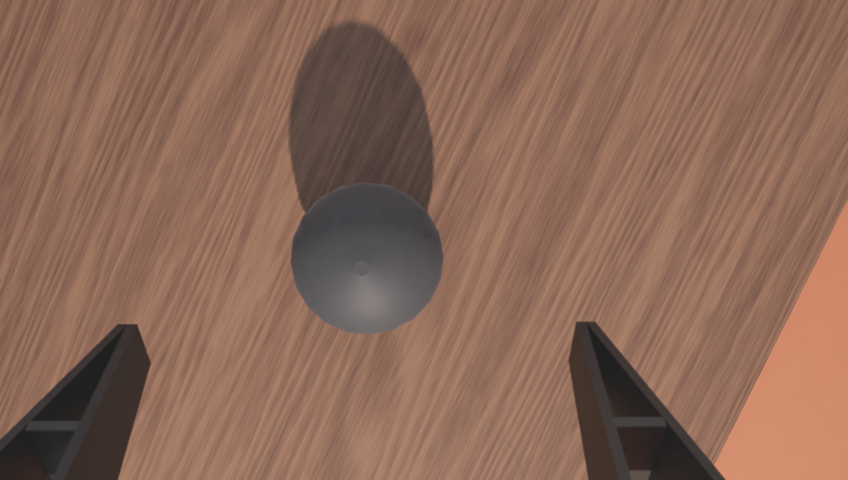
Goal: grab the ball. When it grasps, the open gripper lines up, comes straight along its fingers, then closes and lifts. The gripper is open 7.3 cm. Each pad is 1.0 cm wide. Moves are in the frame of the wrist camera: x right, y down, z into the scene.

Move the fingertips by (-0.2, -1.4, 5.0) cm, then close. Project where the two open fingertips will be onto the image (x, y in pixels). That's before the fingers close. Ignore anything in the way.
(216, 257) and (524, 256)

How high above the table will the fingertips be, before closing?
2.4 cm

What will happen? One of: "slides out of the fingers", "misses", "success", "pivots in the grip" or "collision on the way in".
success
